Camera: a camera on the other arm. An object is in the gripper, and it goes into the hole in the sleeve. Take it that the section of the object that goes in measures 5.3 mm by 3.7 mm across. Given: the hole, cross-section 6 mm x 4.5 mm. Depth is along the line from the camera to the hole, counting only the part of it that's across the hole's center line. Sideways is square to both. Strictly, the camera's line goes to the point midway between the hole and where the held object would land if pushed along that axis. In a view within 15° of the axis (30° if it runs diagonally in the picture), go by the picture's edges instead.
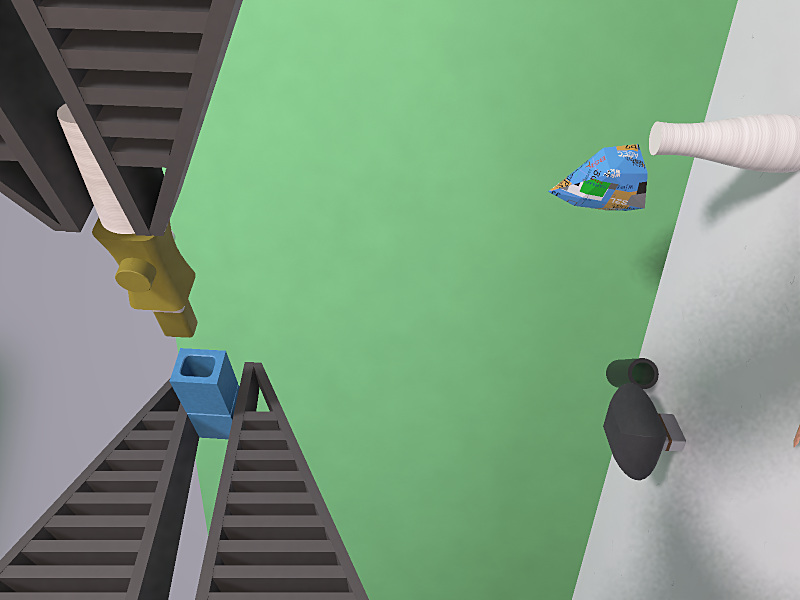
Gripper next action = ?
It's lined up and straight, so slide it straight in.
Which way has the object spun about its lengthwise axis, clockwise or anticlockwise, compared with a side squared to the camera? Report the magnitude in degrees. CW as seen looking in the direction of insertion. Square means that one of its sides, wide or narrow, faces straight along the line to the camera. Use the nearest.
34 deg clockwise
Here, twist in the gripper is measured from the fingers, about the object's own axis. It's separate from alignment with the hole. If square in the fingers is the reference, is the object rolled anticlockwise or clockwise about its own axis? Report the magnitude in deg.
0 deg
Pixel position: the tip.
[181, 328]
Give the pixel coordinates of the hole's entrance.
[198, 365]
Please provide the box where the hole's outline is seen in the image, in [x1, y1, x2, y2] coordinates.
[179, 354, 216, 376]
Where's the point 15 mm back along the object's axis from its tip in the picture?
[156, 273]
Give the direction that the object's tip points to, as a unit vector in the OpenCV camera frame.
[0.00, 0.62, 0.79]
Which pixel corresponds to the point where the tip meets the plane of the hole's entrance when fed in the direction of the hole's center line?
[198, 365]
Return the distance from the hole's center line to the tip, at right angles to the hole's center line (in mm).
0
